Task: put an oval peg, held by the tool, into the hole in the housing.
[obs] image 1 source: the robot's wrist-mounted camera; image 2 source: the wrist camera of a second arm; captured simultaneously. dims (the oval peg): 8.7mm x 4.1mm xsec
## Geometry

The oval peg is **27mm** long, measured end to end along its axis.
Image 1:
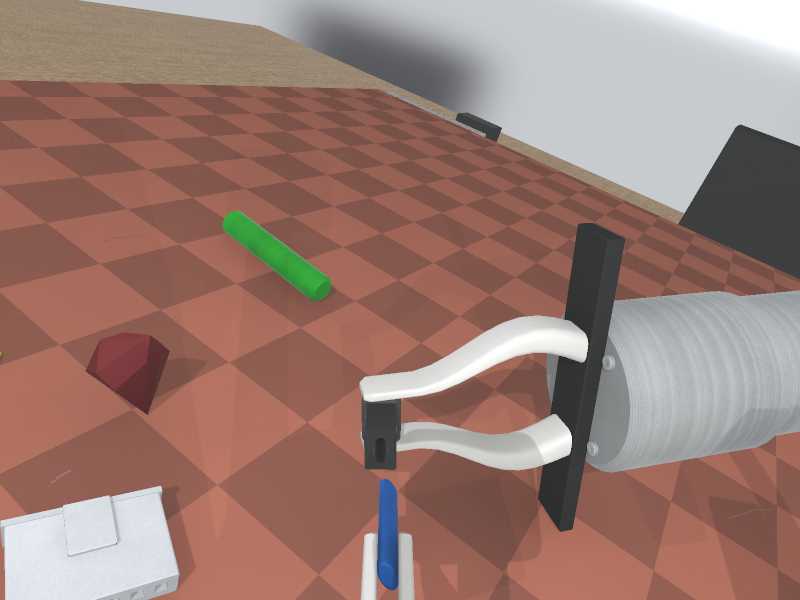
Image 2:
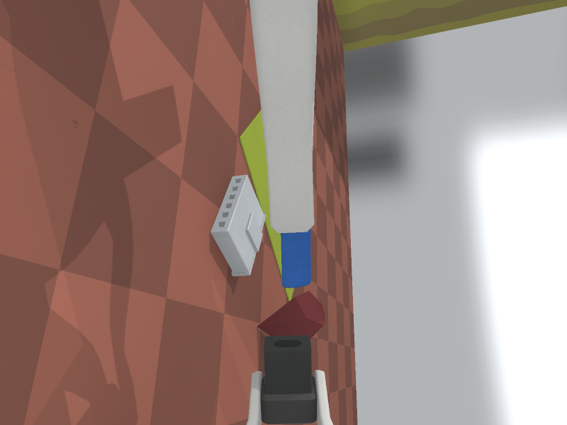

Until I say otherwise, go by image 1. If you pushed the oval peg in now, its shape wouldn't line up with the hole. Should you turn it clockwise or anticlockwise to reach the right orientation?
Turn it clockwise.
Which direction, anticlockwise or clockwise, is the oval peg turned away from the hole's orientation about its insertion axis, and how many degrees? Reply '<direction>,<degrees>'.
anticlockwise,18
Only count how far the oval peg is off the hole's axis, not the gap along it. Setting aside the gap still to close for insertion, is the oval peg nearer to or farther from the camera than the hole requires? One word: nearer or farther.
nearer
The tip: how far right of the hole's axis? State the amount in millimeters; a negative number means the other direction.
2
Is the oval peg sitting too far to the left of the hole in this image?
No
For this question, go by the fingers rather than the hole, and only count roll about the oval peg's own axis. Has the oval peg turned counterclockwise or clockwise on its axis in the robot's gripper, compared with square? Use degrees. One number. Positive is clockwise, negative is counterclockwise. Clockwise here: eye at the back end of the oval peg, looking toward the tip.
-18
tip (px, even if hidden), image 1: [388, 490]
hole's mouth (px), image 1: [380, 450]
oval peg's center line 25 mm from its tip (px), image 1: [387, 571]
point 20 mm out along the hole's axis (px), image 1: [378, 499]
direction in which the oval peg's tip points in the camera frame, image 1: [-0.01, -0.40, 0.92]
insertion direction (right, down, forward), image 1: [-0.01, -0.40, 0.92]
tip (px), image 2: [296, 285]
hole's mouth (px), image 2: [287, 343]
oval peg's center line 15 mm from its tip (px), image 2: [295, 235]
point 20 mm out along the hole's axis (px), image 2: [286, 281]
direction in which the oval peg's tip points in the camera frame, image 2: [0.02, 0.98, 0.21]
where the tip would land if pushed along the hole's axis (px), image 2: [297, 347]
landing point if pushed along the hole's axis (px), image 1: [389, 441]
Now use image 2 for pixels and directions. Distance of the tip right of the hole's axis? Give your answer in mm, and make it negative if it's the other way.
3
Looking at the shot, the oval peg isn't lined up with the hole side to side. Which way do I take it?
Left
